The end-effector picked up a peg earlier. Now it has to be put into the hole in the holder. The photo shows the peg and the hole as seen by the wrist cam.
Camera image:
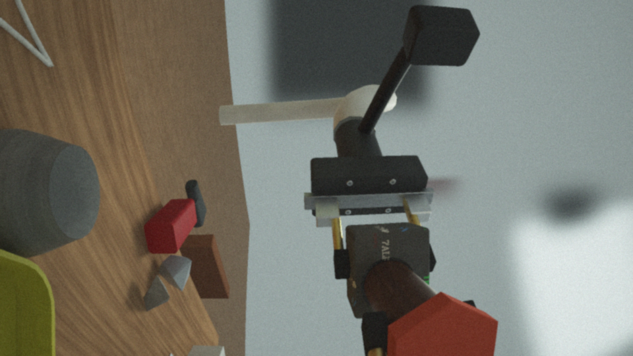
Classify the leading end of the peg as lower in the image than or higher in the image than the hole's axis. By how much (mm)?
Higher, 0.8 mm
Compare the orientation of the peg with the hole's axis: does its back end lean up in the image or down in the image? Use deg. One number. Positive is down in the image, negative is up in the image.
1
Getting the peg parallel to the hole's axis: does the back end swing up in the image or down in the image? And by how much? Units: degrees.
Up, 1 degree
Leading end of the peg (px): [389, 285]
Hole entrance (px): [388, 285]
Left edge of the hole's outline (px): [364, 286]
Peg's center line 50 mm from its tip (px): [413, 316]
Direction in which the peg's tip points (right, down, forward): [-0.02, 0.03, 1.00]
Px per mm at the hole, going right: 1.6
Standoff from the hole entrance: 3.3 mm
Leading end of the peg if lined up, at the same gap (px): [390, 286]
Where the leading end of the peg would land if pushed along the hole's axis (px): [388, 283]
